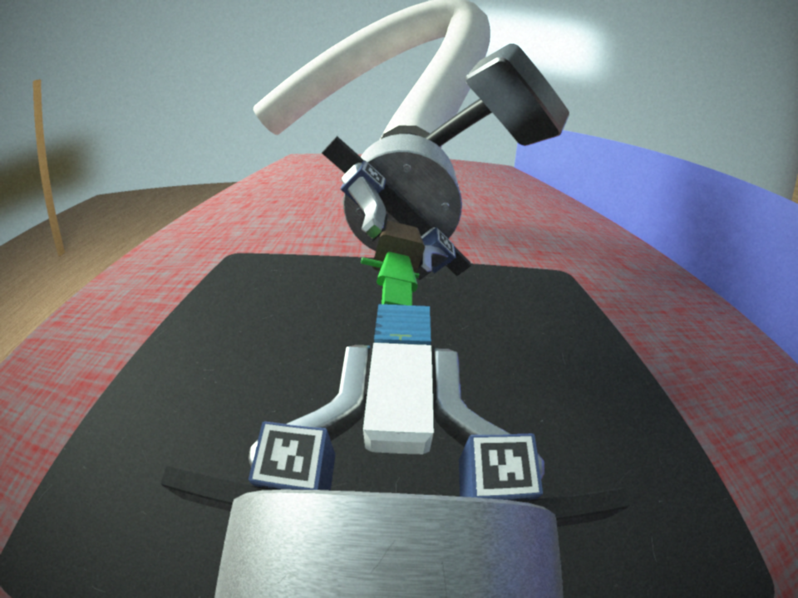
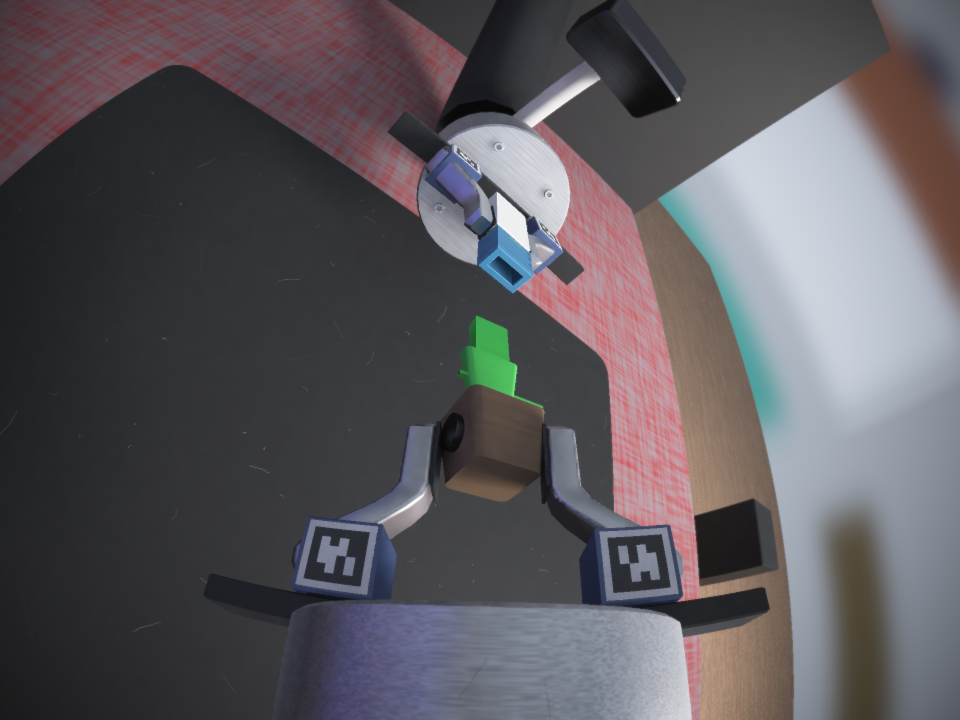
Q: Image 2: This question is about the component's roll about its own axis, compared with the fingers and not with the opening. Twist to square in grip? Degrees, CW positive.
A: -30°

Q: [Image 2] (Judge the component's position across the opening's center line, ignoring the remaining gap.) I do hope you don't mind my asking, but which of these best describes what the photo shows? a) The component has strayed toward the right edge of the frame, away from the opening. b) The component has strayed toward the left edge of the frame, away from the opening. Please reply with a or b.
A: b

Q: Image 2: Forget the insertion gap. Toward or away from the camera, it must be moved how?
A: Toward the camera

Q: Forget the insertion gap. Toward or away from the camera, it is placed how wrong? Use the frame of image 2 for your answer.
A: Too far away from the camera

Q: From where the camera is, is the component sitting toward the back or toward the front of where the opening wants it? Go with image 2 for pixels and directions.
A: back

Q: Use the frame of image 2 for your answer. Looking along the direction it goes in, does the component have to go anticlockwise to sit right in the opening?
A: No

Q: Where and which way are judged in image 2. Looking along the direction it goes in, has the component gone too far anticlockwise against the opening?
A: Yes
